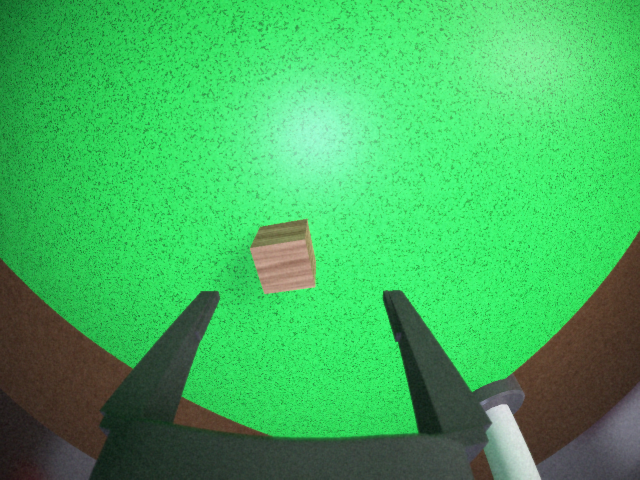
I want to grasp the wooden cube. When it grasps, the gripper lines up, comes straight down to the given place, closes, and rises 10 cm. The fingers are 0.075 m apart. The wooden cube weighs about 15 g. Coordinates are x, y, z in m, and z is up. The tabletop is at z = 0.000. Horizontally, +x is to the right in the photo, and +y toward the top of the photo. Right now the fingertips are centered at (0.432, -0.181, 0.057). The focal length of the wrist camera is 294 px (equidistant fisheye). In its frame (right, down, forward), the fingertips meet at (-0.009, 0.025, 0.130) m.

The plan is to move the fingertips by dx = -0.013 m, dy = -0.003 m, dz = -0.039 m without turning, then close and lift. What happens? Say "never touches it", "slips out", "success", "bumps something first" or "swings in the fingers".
success

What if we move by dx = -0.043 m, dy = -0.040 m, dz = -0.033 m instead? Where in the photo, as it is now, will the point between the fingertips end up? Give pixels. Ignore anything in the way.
(237, 315)

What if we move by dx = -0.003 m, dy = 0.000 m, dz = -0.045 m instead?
(299, 250)

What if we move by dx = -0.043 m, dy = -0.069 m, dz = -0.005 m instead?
(236, 377)

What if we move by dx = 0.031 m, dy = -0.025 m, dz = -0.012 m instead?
(361, 320)

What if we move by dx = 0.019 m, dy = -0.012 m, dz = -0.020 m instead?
(339, 291)

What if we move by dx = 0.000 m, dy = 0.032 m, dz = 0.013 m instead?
(294, 243)
